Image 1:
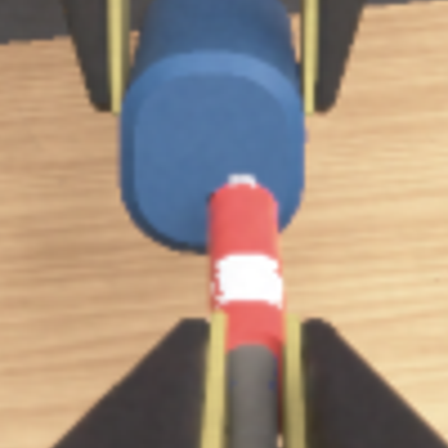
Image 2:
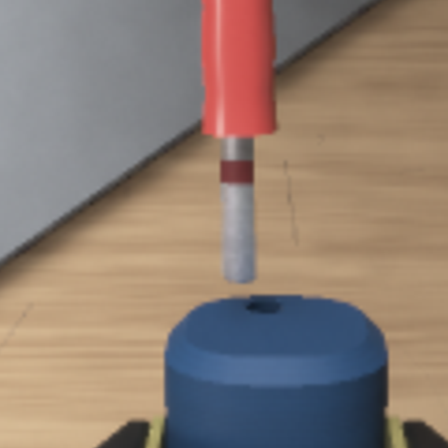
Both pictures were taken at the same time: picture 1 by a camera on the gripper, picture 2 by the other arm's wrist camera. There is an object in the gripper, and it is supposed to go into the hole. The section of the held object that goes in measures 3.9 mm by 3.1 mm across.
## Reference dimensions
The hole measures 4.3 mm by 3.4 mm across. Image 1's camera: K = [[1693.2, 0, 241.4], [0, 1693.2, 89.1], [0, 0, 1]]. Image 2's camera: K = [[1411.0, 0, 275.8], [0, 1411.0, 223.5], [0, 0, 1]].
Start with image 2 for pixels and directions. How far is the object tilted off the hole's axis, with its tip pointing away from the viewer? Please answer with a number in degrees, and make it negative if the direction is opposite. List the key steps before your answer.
If it were straight, the object would be seen about 75° from end-on
It's seen about 75° from end-on
Its back end leans 75 - 75 = 0°
Answer: 0
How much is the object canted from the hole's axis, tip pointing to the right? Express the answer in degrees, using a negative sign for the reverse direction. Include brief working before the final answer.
Tip at x=244, y=278
20 mm back along its center line: x=239, y=63
If it were straight, that would be at x=242, y=64
The difference has a component of 3.4 px to the left
At about 11.09 px/mm, that's 3.4 / 11.09 = 0.3 mm
Its back end leans asin(0.3 / 20) = 1° that way, so its tip points to the right
Answer: 1
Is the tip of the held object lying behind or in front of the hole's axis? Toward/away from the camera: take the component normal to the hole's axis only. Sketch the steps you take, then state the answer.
Image 2: tip at x=244, y=278, hole at x=267, y=306
Image 1: tip at x=239, y=189, hole at x=219, y=211
Let g be the gap along the axis, d the offset away from image 2's camera, and s the offset to the right in image 2
s ≈ -2.2 mm
In image 2 it looks 2.6 mm out along the axis: 0.96 g + 0.28 d = 2.6
In image 1 it looks -2.3 mm out along the axis: 0.33 g + 0.94 d + 0.04 s = -2.3
Solving: g = 3.8 mm, d = -3.7 mm
Answer: in front
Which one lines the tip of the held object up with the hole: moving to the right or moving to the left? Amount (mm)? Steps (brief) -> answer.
Tip at x=244, y=278, hole at x=267, y=306
Gap along the axis ≈ 3.8 mm
Pushed straight in, it lands at x=244, y=317
Its miss has a component of 23.3 px to the left
Scale that way ≈ 10.5 px/mm
Offset = 23.3 / 10.5 = 2.2 mm
Answer: right, 2.2 mm
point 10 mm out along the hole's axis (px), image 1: x=218, y=243
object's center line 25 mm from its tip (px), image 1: x=244, y=280
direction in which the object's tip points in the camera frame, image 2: [0.02, 0.98, 0.22]
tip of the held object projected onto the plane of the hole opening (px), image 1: x=239, y=178
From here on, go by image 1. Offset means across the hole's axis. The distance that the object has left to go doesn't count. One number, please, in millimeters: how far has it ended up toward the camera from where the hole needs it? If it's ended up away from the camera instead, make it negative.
+3.8 mm
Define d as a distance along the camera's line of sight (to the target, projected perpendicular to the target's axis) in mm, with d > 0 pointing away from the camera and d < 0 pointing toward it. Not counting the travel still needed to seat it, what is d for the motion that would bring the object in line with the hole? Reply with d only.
3.8
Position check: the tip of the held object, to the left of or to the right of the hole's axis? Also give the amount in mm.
right, 2.1 mm
